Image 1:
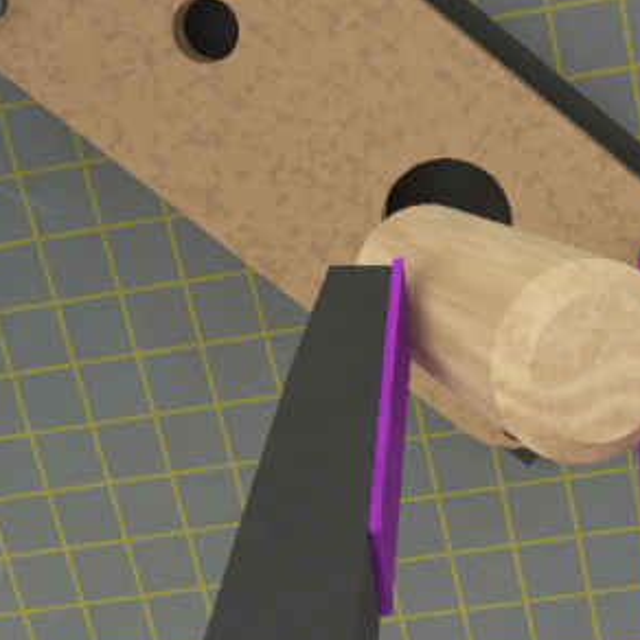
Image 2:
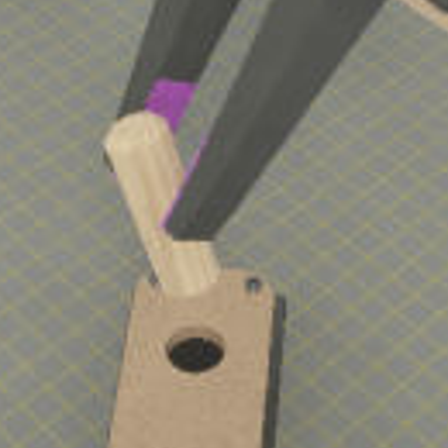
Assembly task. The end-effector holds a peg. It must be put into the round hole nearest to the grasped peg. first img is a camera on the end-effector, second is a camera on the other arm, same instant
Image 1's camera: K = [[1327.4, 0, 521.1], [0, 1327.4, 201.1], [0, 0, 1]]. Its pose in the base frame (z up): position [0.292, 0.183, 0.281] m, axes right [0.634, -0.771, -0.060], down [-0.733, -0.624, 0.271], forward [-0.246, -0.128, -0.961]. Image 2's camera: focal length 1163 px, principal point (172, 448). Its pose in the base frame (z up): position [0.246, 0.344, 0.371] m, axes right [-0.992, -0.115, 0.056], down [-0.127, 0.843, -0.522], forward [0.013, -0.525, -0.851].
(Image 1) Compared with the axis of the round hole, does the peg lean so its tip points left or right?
left
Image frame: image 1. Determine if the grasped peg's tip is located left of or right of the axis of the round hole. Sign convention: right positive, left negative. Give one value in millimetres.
-1.0
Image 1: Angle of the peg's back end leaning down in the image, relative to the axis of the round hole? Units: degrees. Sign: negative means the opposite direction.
-6
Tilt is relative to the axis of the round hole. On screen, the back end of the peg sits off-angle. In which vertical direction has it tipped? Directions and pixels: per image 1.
Up
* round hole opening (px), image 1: (446, 222)
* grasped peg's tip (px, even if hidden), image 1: (421, 275)
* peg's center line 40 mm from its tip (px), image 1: (588, 361)
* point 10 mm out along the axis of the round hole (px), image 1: (441, 243)
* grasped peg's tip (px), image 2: (193, 284)
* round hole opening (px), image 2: (195, 349)
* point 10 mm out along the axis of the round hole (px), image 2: (194, 324)
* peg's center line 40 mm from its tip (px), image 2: (136, 134)
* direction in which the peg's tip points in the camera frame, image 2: [0.31, 0.69, 0.65]
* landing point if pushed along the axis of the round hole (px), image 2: (195, 352)
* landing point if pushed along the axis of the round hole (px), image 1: (438, 217)
